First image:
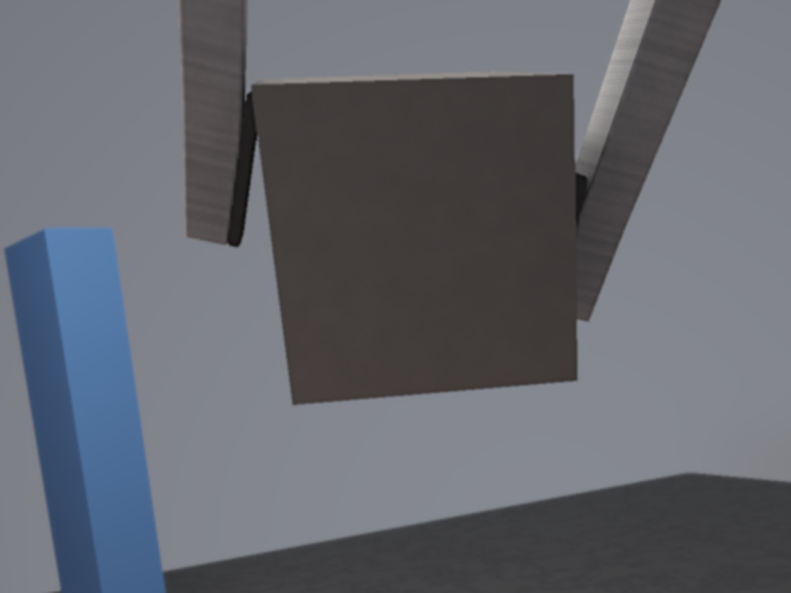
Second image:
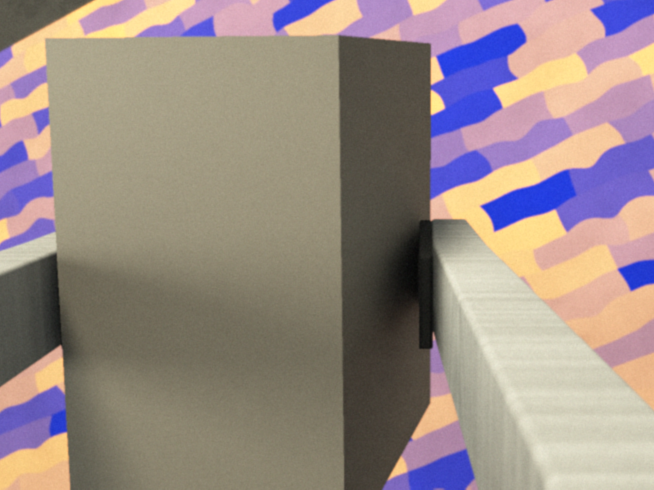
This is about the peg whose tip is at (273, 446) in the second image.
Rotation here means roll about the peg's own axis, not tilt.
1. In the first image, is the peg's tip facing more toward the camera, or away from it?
toward
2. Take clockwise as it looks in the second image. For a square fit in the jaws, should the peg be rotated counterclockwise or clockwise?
counterclockwise
